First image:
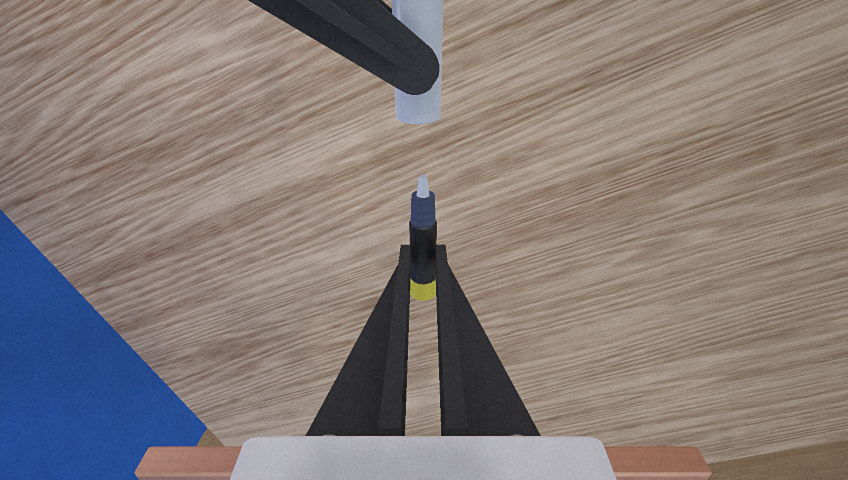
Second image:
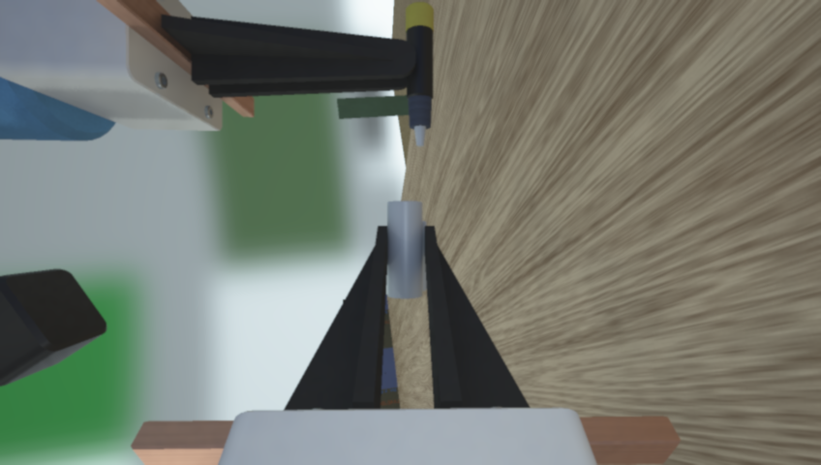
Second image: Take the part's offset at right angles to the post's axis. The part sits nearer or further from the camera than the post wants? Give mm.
Nearer, 1.8 mm.
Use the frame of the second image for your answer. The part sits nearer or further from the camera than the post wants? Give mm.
Nearer, 1.8 mm.
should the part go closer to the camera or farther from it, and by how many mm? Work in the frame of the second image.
farther from the camera, 1.8 mm
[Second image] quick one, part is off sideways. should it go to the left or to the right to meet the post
to the right
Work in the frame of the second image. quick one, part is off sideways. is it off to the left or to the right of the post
to the left
